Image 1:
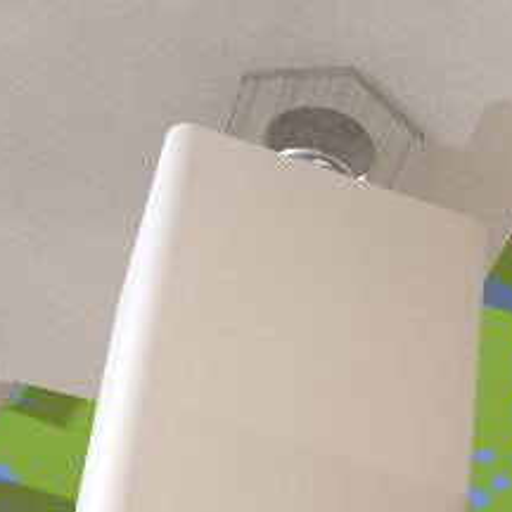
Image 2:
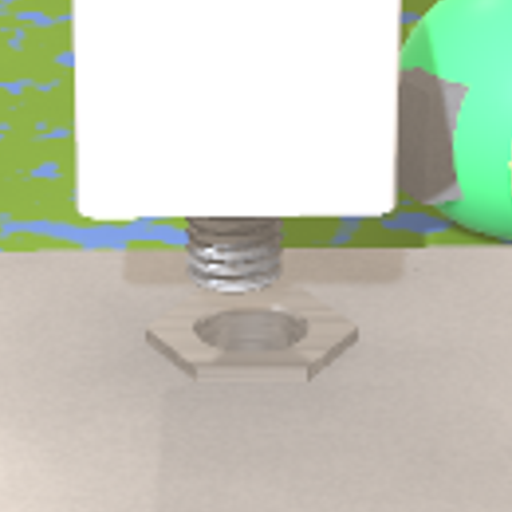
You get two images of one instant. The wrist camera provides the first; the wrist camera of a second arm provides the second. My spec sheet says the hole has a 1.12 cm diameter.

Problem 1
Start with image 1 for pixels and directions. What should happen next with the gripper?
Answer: Move the held object 0.7 mm right and 1.9 mm to the far side. Then push it straight in.

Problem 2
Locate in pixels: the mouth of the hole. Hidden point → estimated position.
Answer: [321, 150]

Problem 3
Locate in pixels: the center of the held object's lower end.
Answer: [310, 179]

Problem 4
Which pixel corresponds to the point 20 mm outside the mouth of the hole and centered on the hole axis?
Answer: [301, 292]

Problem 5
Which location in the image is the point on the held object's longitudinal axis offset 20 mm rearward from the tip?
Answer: [289, 329]

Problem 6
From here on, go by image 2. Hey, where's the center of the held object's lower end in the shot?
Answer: [234, 274]

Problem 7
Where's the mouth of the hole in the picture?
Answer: [251, 326]

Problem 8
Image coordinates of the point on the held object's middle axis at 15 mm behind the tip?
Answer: [234, 137]

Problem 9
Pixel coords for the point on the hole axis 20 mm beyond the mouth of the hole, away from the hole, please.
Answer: [252, 148]

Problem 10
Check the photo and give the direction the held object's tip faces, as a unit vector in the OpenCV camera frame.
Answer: [0.06, 0.88, 0.47]

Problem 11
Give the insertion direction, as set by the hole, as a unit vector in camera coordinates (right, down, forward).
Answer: [0.06, 0.88, 0.47]

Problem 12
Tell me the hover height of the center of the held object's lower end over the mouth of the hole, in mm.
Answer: 6.5

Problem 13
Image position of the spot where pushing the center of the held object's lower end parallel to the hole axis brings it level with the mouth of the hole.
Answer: [234, 331]

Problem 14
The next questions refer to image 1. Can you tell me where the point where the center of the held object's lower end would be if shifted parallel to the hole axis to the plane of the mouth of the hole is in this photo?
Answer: [316, 135]

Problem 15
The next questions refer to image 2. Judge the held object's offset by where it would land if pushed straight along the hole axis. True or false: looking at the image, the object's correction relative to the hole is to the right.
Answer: True
